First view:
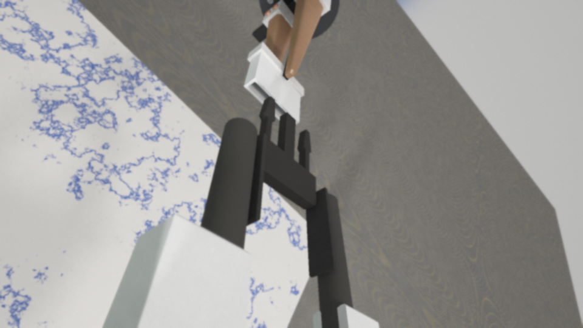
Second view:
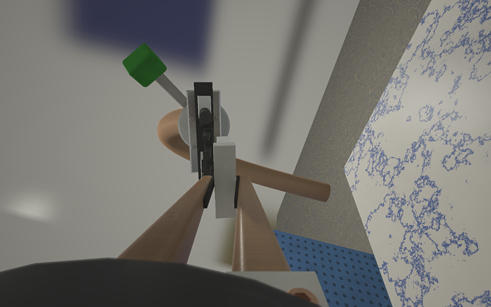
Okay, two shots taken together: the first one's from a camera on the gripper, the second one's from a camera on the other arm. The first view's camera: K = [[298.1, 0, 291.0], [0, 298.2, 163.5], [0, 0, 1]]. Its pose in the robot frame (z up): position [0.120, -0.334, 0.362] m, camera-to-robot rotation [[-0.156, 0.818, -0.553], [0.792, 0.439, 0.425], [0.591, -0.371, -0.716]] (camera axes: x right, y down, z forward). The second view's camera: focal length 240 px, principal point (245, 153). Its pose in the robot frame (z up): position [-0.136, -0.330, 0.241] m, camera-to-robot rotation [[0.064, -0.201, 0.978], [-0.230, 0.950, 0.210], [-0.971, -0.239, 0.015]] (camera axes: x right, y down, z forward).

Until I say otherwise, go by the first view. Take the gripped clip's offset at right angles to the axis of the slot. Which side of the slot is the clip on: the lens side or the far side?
the lens side

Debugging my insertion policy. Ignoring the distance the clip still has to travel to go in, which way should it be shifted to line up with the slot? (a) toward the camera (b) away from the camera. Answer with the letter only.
b

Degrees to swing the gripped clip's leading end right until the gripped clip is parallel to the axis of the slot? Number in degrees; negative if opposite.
1

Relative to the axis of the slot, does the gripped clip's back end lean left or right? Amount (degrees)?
1° right

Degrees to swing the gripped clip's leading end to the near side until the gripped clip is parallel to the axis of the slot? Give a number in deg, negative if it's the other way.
-4

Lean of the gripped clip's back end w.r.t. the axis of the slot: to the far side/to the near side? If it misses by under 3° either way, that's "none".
far side

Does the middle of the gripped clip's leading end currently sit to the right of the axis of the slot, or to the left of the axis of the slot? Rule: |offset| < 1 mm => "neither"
right

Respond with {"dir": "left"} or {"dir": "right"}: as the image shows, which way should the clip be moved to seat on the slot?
{"dir": "left"}
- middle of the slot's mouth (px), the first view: (272, 105)
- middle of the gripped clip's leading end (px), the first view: (287, 117)
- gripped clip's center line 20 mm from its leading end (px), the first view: (285, 150)
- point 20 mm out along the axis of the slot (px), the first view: (269, 130)
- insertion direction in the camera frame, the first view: [0.05, -0.74, 0.67]
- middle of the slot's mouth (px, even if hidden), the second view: (223, 163)
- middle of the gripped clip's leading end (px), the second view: (206, 156)
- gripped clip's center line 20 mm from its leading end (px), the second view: (208, 151)
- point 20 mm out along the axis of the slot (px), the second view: (223, 156)
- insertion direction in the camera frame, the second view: [0.11, 0.24, -0.96]
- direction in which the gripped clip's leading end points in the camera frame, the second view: [0.07, 0.18, -0.98]
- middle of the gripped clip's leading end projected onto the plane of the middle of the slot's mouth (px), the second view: (204, 164)
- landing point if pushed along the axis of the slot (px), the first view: (290, 93)
